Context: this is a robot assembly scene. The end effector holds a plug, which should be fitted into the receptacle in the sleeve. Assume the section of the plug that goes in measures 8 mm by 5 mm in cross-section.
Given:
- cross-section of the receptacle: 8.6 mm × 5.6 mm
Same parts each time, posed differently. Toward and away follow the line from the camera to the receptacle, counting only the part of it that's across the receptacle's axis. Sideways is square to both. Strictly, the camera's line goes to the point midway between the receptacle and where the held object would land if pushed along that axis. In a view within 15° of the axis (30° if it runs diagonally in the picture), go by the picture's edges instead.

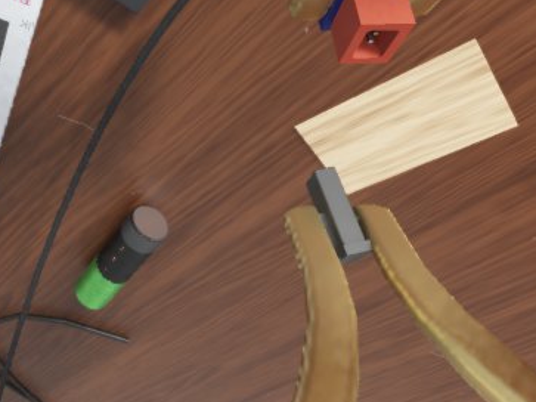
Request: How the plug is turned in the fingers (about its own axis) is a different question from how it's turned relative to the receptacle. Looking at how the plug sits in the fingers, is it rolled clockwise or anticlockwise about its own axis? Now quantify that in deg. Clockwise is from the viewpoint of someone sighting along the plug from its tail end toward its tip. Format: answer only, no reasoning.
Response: anticlockwise, 0.2°

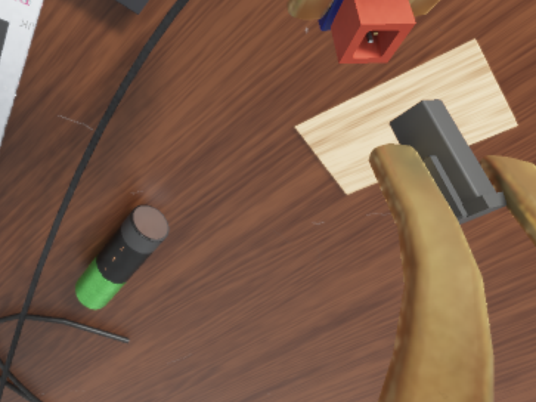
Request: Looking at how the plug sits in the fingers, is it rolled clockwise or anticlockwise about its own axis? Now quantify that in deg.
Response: clockwise, 23.3°

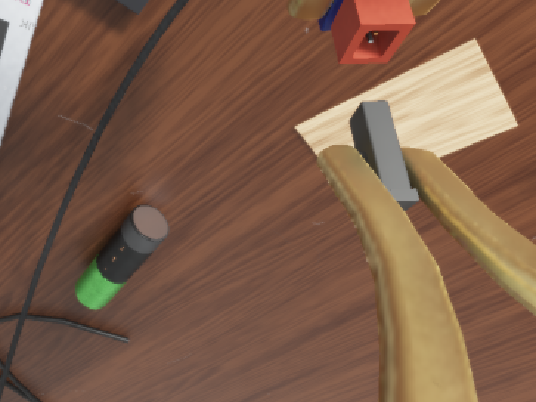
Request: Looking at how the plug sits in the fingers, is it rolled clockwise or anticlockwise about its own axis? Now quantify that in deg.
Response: anticlockwise, 10.0°

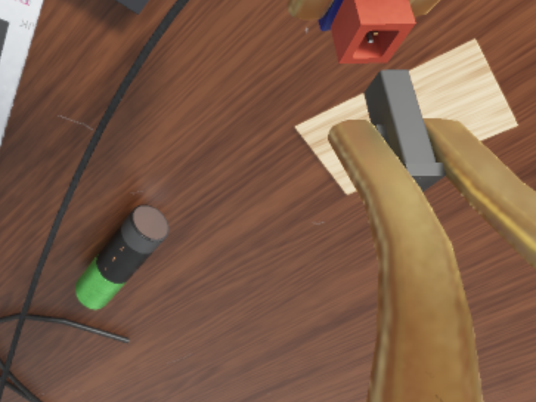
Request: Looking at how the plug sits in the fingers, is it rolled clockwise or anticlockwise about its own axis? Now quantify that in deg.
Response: 0.0°

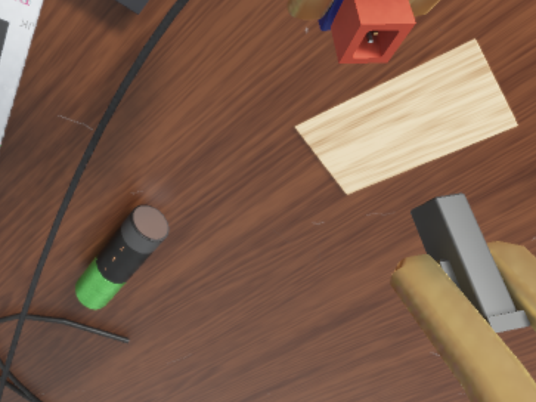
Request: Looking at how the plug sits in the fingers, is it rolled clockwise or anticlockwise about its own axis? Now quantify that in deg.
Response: 0.0°

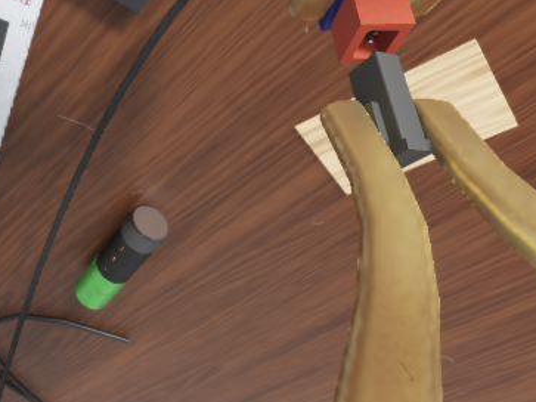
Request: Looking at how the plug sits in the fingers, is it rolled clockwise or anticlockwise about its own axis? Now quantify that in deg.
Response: clockwise, 18.4°
